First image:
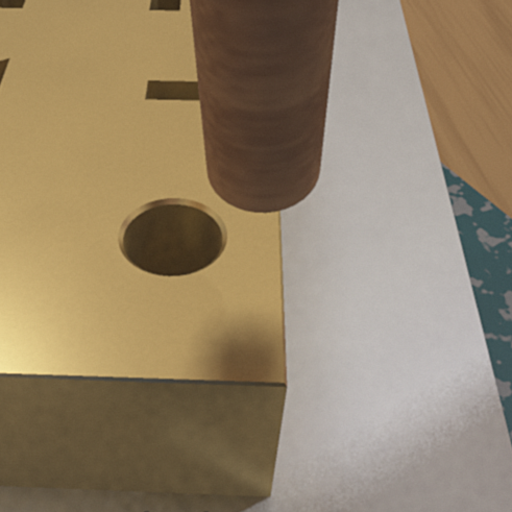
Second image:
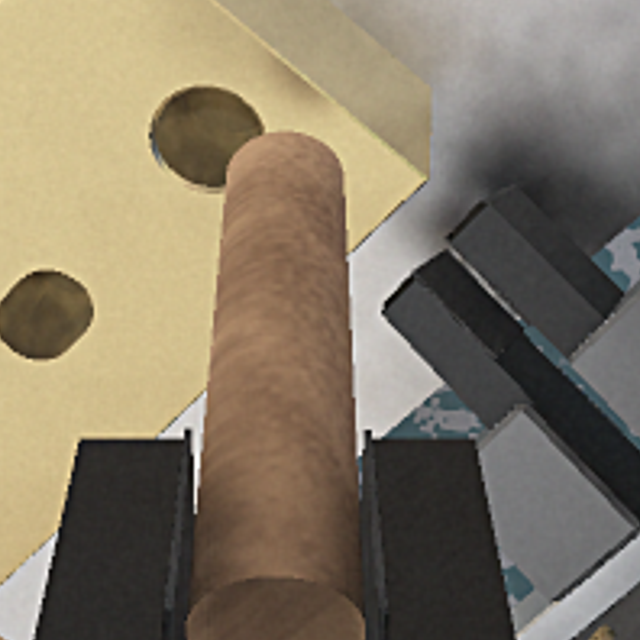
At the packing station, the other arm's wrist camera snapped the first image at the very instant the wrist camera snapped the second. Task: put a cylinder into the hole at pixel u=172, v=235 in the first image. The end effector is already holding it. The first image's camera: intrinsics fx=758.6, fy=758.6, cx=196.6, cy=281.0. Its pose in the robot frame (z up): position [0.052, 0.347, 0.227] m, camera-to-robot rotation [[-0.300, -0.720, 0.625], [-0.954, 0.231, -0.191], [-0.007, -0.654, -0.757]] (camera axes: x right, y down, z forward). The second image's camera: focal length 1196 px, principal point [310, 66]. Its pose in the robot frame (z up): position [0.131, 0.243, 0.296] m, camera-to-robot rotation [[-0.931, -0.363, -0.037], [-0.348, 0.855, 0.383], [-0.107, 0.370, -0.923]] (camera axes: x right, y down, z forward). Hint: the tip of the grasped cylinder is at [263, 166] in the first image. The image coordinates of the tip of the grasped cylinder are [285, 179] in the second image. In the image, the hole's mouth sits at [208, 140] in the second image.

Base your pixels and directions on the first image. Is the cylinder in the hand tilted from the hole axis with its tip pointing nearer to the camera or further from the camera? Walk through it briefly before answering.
If it were straight, the cylinder would be seen about 50° from end-on
It's seen about 38° from end-on
Its back end leans 50 - 38 = 12° nearer to the camera, so its tip points further from the camera
So: Further
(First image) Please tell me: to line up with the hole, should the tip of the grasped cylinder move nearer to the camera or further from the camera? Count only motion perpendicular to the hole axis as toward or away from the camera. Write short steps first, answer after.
The first image: tip at [263, 166], hole at [172, 235]
The second image: tip at [285, 179], hole at [208, 140]
Let g be the gap along the axis, d the offset away from the first image's camera, and s the offset to the right in the first image
s ≈ 13.0 mm
In the first image it looks 8.7 mm out along the axis: 0.7 g + 0.71 d - 0.05 s = 8.7
In the second image it looks 11.0 mm across the axis (right is positive): -0.96 d + 0.28 s = 11.0
Solving: g = 21.1 mm, d = -7.7 mm
So: Further
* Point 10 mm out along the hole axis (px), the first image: [170, 189]
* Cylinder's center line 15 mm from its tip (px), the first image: [263, 85]
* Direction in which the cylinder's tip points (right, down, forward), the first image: [0.07, 0.49, 0.87]
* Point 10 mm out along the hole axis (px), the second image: [194, 171]
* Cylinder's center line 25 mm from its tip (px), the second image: [282, 317]
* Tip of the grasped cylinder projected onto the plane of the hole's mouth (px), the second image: [303, 112]
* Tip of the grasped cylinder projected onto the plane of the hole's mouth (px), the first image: [255, 272]
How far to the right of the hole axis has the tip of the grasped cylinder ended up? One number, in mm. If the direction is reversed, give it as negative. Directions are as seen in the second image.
+11.7
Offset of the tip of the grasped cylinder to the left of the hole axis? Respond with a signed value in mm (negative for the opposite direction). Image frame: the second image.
-11.7
